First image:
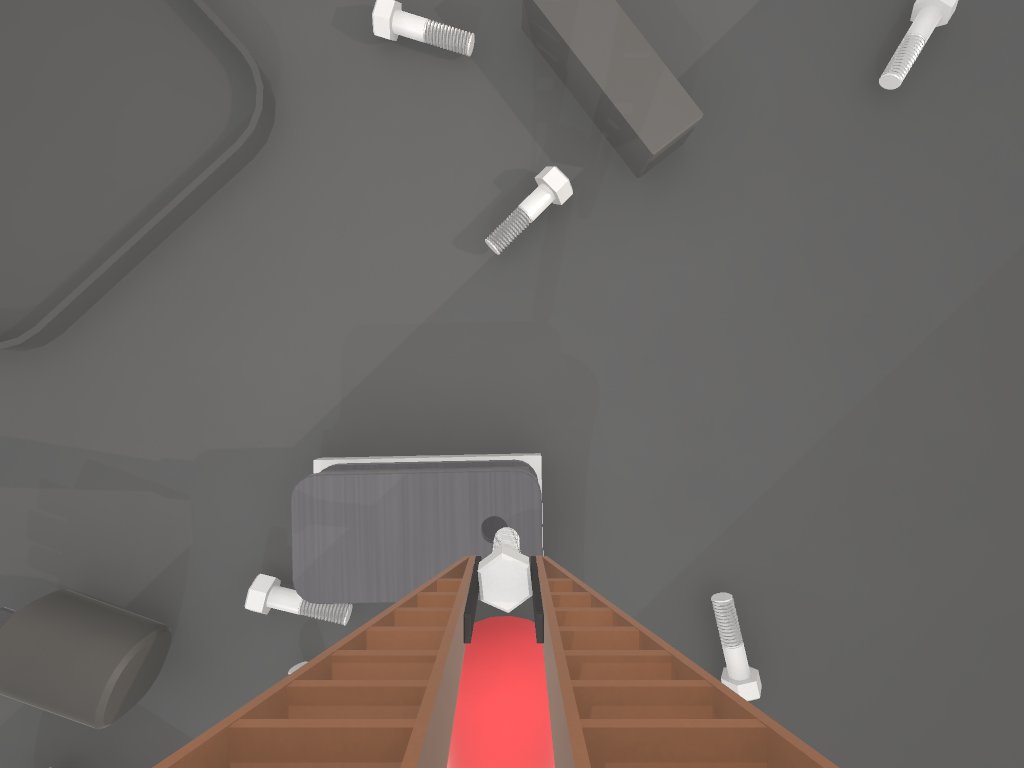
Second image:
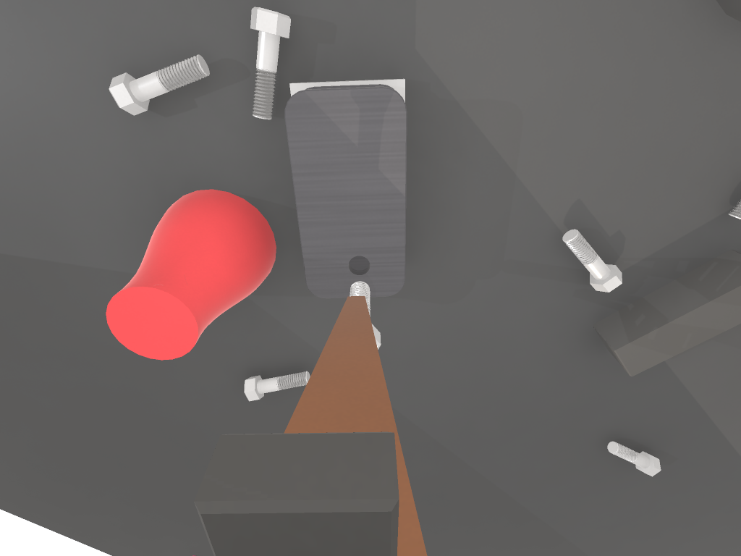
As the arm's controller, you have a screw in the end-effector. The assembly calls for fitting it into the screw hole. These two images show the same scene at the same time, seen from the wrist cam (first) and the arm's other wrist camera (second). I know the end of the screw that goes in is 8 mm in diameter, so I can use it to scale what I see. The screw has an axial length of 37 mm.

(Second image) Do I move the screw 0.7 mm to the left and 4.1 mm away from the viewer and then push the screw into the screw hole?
Not yet. That move goes the wrong way. Move the screw 0.7 mm to the left and 4.1 mm toward the viewer. Then push it straight in.
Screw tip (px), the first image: (506, 539)
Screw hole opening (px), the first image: (494, 529)
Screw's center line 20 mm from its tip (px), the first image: (505, 561)
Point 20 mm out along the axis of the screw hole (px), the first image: (492, 548)
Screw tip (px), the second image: (360, 289)
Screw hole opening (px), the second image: (359, 265)
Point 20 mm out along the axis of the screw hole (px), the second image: (358, 289)
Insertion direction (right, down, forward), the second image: [-0.01, -0.47, 0.88]
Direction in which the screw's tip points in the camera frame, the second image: [-0.01, -0.47, 0.88]
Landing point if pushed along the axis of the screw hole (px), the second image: (360, 274)
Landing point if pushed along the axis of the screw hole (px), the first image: (507, 528)
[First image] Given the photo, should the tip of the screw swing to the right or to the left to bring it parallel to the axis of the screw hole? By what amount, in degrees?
0.0°
